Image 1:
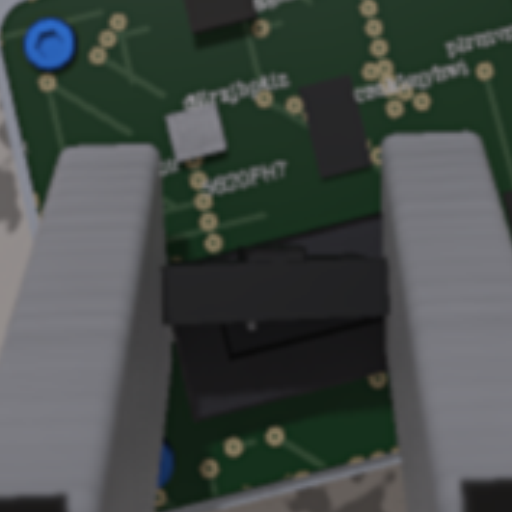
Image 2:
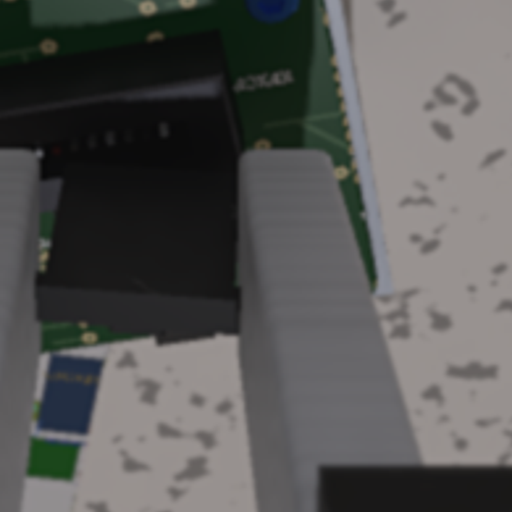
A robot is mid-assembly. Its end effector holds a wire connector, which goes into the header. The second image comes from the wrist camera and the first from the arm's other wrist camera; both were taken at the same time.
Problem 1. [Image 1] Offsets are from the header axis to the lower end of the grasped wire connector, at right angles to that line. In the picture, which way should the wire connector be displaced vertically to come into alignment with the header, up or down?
Down

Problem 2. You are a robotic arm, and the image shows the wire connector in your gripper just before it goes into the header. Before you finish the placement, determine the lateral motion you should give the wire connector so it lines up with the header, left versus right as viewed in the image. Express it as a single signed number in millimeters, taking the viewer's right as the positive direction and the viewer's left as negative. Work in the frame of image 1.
+5.8 mm

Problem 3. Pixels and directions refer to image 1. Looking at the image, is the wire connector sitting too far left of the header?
Yes

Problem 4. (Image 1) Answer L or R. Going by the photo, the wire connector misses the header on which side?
L

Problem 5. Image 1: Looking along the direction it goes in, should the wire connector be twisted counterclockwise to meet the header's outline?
Yes.

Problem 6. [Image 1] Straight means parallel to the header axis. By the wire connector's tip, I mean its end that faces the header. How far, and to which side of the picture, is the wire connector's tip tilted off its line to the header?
5.7° to the left
